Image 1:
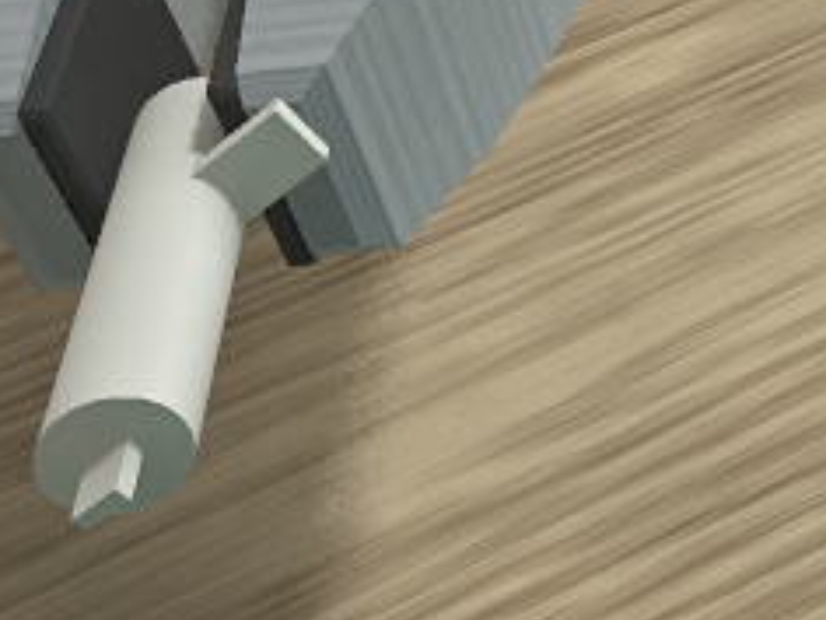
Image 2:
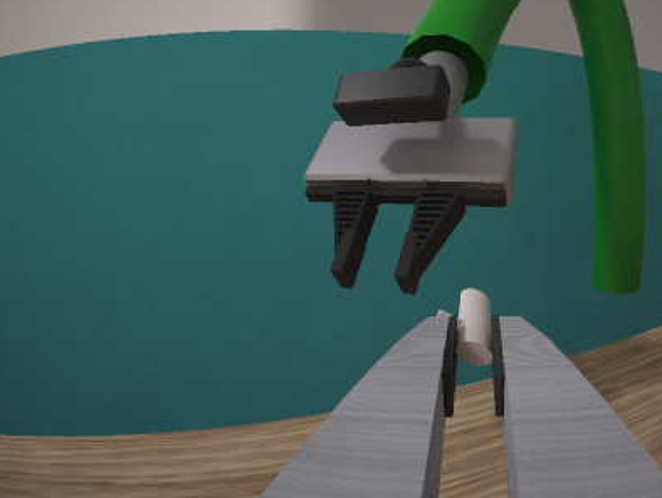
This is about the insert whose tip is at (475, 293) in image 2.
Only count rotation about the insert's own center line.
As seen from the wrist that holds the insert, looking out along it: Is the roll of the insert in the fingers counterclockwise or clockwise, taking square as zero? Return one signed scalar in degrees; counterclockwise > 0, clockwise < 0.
-26.7

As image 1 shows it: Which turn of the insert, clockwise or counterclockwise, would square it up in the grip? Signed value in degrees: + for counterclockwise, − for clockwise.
-26.7
